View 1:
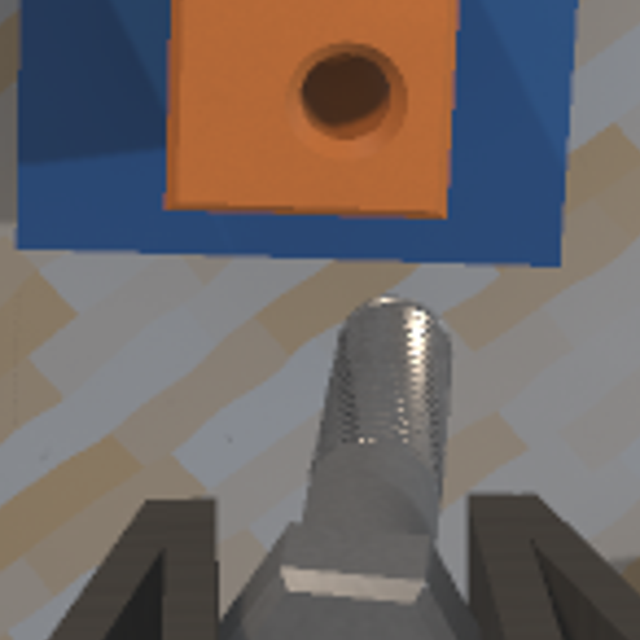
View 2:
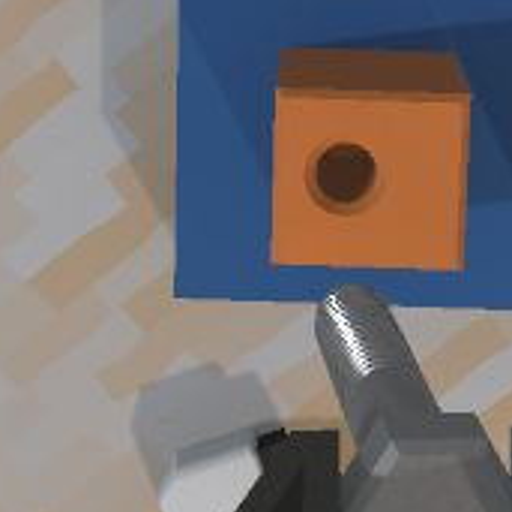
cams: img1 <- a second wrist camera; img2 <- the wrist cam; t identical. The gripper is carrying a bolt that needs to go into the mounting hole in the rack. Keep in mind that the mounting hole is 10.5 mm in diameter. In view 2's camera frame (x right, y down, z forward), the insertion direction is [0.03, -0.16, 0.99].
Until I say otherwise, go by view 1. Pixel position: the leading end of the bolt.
(394, 348)

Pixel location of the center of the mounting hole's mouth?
(346, 101)

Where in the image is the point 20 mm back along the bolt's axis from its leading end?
(380, 450)

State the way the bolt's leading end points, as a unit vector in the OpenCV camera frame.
[0.17, -0.22, 0.96]

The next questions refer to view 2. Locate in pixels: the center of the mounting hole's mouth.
(346, 175)

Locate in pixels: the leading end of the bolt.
(351, 319)

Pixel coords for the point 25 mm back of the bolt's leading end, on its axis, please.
(384, 397)

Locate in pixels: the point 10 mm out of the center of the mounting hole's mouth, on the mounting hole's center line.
(346, 191)

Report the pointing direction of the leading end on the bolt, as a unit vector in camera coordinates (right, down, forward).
[-0.10, -0.16, 0.98]

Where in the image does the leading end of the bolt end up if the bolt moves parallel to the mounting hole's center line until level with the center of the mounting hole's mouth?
(346, 175)

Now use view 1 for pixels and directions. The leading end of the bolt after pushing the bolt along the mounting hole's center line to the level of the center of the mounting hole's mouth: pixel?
(345, 101)

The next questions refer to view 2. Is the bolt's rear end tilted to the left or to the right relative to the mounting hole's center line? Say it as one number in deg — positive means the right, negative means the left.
8

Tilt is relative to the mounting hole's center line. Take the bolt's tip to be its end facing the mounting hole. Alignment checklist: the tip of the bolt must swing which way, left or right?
right

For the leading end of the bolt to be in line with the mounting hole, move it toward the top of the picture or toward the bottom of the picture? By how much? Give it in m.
0.000 m
